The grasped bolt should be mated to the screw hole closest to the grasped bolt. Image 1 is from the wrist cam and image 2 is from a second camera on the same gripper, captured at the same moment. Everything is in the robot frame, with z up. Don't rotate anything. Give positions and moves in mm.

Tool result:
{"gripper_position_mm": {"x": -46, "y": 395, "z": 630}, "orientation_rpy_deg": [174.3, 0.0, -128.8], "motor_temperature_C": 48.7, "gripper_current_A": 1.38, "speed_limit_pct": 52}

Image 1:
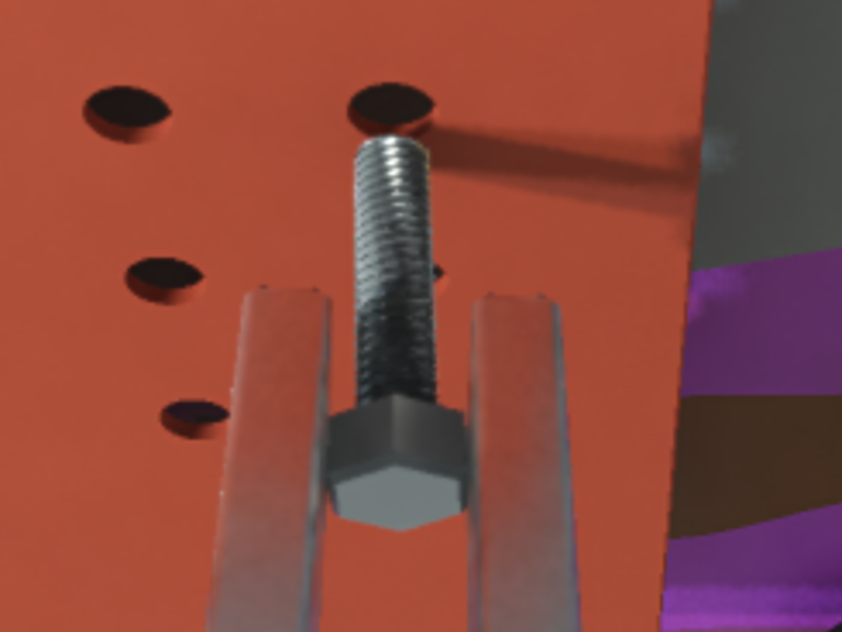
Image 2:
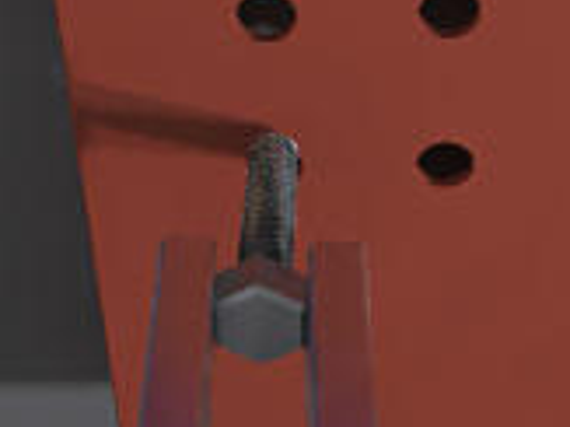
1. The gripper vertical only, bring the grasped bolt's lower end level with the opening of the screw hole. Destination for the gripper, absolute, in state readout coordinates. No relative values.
{"x": -46, "y": 395, "z": 629}
